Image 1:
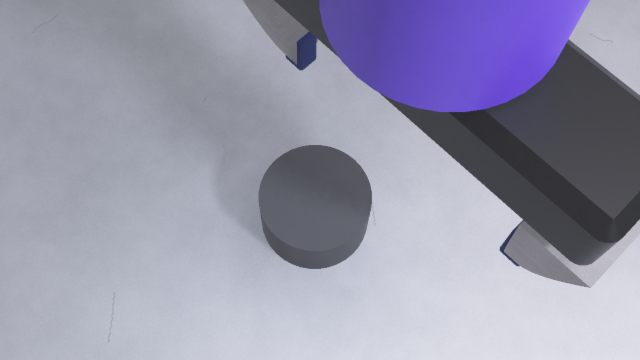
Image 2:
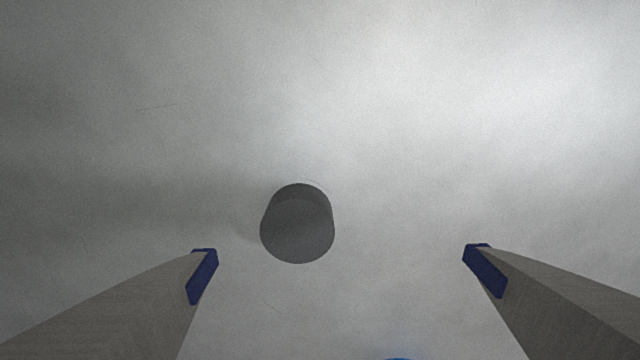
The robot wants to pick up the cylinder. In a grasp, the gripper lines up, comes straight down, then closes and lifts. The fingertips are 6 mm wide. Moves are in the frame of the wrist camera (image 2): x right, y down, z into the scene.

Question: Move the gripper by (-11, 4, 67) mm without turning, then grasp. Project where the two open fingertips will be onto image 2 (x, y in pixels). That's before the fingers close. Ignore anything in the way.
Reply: (245, 229) and (388, 227)

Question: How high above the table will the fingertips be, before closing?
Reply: 17 mm

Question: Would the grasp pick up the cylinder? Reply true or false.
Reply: true
